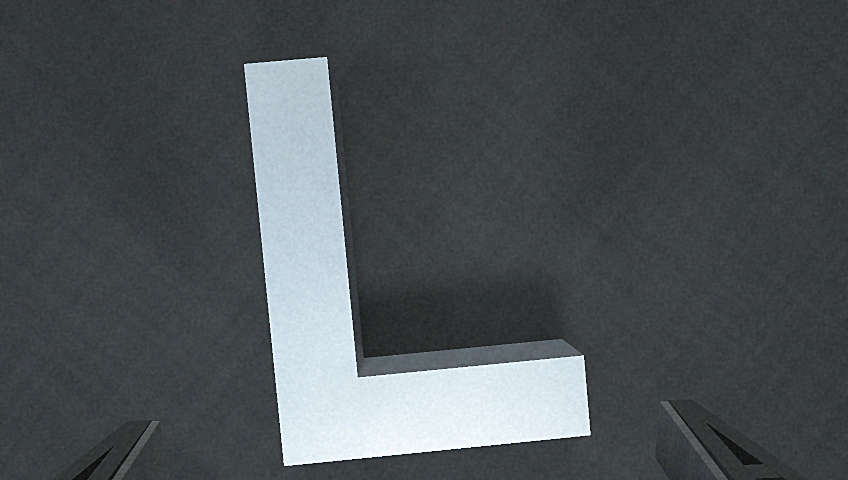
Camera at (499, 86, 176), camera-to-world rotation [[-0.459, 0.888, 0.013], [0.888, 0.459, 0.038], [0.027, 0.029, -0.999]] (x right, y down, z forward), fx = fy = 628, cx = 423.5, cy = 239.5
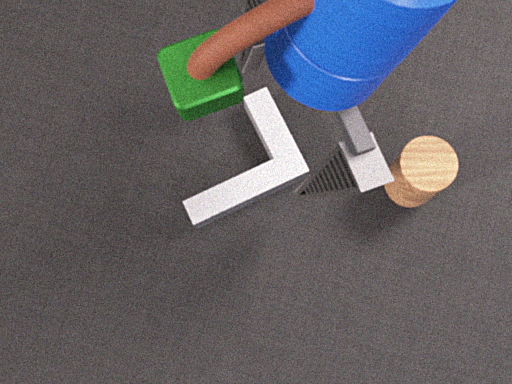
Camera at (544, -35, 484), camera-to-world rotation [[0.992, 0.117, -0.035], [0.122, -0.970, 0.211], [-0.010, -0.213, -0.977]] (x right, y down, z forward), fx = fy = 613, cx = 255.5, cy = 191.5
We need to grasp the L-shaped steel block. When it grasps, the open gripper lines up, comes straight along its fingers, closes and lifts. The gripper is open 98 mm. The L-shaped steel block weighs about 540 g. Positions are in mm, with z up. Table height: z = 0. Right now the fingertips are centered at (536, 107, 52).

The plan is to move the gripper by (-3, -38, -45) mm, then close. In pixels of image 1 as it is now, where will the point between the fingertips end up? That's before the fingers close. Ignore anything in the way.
(291, 307)

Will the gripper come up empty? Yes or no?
No

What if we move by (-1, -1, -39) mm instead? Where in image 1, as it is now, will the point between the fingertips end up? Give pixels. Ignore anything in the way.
(410, 380)

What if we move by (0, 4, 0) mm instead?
(430, 446)
